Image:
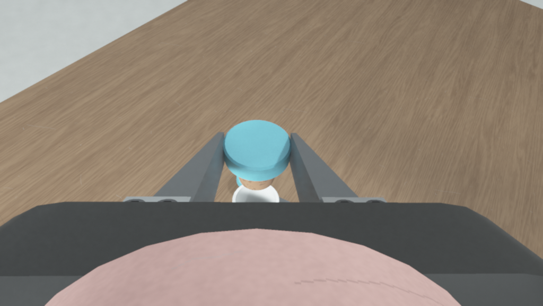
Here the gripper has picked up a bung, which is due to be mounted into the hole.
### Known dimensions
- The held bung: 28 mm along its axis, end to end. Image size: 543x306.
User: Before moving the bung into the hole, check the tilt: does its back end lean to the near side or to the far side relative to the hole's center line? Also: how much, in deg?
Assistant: 0°
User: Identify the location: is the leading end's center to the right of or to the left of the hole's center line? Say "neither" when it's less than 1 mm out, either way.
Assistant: neither
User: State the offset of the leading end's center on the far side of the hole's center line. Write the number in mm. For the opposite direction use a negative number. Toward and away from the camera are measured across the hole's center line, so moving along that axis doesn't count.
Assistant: -2
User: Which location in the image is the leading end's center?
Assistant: [256, 176]
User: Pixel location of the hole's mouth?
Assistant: [255, 199]
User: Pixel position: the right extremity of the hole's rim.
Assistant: [276, 199]
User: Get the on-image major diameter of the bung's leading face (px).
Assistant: 35 px
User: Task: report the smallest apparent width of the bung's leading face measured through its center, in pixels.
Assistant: 28 px
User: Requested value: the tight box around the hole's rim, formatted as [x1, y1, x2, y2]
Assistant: [235, 183, 276, 217]
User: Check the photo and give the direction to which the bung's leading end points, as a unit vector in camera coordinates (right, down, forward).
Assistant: [-0.05, 0.66, 0.75]
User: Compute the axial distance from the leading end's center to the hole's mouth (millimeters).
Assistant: 26 mm
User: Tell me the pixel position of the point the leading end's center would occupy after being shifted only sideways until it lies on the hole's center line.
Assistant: [256, 172]
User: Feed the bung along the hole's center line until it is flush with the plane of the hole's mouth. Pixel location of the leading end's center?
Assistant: [256, 202]
